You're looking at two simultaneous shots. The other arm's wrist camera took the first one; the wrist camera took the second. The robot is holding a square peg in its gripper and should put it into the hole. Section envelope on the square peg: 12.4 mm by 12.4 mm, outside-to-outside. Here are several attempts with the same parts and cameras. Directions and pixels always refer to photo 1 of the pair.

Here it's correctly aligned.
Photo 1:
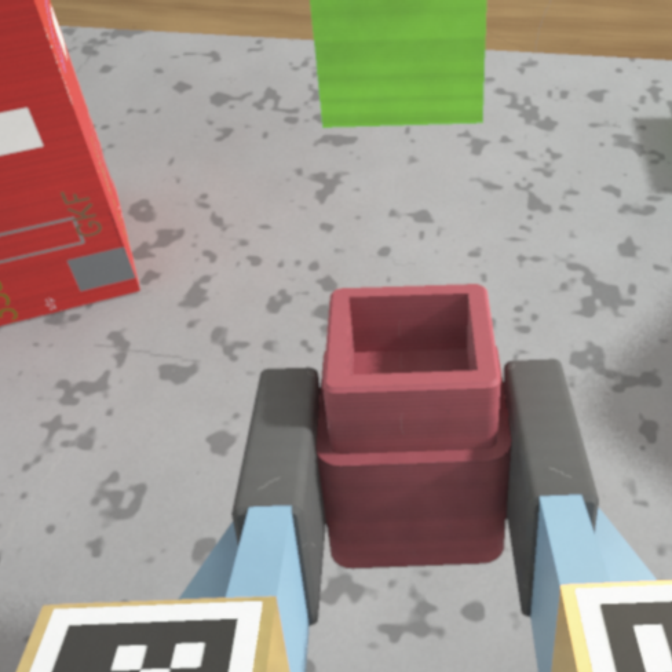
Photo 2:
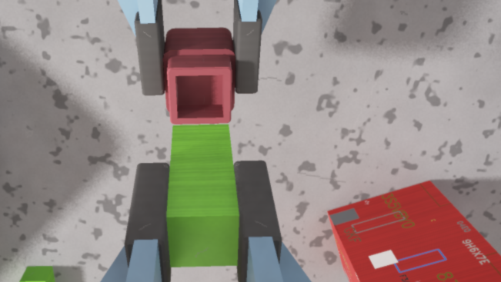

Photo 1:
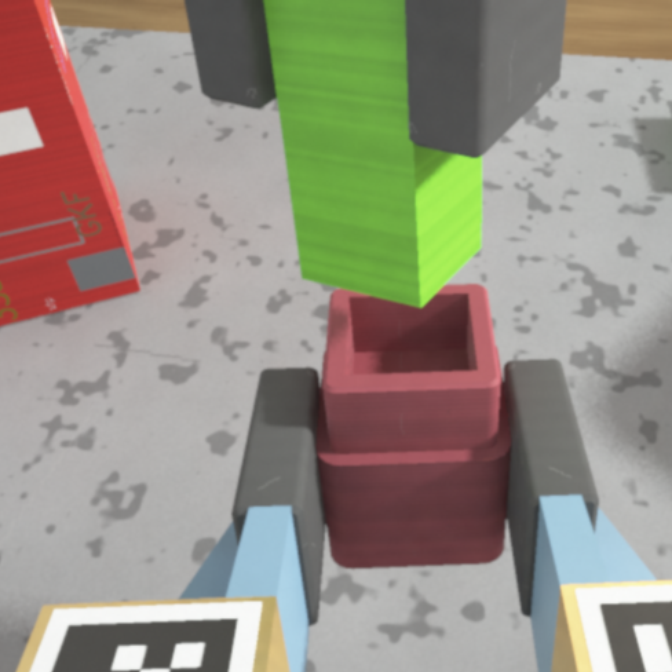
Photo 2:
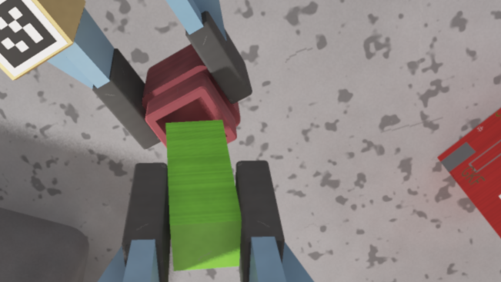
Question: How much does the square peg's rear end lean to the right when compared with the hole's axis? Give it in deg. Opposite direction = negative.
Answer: -1.0
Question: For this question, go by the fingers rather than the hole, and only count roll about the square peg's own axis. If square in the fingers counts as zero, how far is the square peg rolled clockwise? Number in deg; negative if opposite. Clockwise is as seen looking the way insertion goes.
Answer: +0.1
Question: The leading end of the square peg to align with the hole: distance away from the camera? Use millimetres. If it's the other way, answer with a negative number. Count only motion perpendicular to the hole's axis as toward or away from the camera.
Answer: +0.8
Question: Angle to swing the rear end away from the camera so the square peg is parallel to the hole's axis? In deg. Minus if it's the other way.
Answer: -5.6

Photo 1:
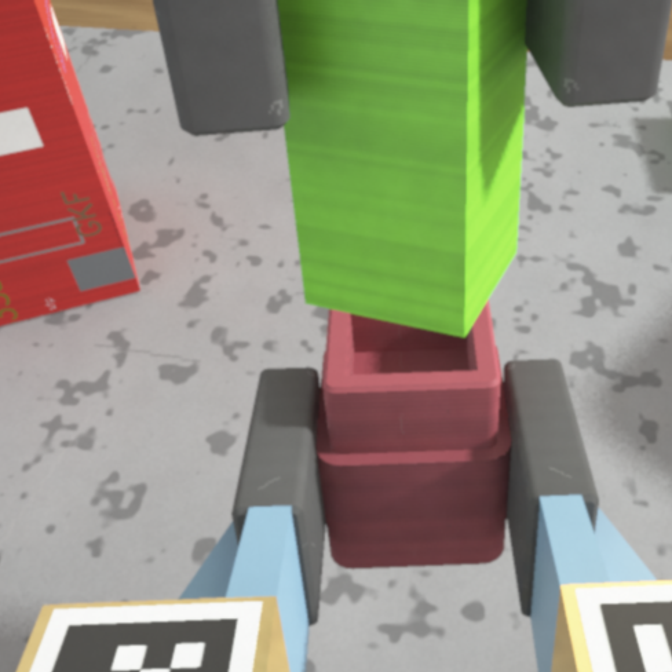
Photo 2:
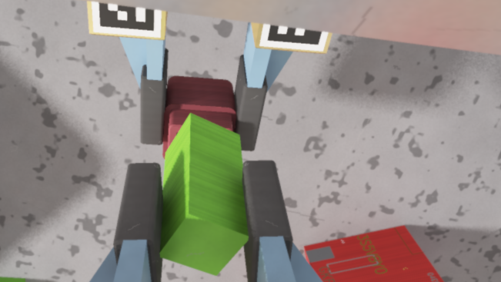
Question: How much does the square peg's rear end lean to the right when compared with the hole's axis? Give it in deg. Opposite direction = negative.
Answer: 0.0
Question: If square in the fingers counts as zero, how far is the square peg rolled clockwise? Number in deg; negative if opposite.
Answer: +29.4
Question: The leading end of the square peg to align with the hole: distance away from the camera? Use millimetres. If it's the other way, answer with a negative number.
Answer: +14.4
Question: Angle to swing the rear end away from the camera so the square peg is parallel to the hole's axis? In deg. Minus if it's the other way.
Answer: -2.8
